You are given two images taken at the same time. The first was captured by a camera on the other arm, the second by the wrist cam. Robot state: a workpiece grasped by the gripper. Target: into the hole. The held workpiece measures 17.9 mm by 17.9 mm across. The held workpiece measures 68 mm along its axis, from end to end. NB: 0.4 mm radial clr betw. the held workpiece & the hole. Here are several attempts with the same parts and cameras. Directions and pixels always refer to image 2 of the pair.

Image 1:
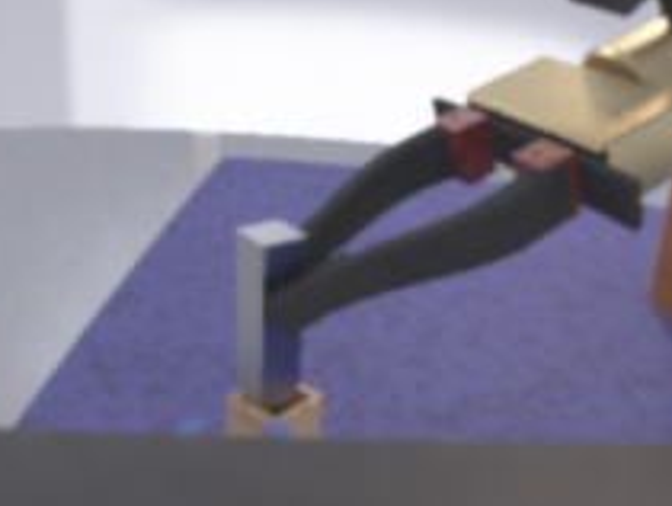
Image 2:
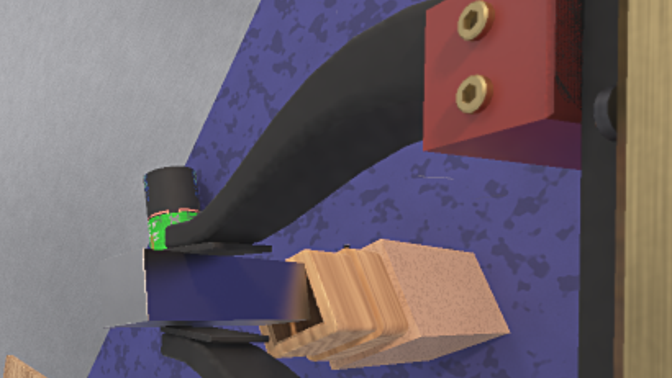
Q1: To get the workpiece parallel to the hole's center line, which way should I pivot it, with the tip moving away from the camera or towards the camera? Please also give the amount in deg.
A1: 0 deg
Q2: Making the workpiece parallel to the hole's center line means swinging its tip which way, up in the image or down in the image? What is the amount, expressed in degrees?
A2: 0 deg
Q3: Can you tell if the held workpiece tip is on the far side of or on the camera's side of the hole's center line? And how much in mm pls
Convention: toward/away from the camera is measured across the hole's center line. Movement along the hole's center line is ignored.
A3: 1.5 mm to the far side
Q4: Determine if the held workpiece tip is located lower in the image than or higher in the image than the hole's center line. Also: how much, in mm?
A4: 3.2 mm higher
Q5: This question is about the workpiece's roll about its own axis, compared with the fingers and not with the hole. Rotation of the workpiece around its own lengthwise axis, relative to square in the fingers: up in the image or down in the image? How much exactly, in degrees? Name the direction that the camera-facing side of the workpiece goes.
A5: 9 deg up
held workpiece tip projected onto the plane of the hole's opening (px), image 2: (284, 294)

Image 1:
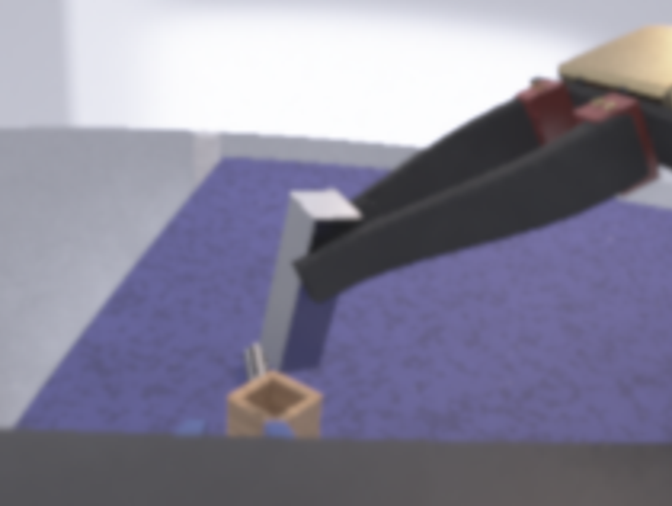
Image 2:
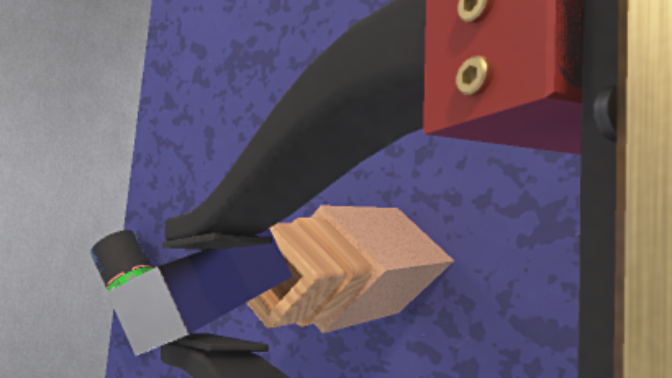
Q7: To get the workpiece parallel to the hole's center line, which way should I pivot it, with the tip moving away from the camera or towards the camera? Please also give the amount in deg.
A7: 8 deg towards
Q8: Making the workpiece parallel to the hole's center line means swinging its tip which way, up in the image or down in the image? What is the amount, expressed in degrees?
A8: 9 deg down
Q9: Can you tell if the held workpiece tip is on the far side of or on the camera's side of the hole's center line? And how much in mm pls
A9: 6.0 mm to the camera's side
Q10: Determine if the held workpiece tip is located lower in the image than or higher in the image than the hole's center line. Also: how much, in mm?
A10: 5.2 mm higher
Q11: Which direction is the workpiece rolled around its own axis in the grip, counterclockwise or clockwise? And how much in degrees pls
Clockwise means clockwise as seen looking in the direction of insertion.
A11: 23 deg counterclockwise
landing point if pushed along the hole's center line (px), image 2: (281, 260)
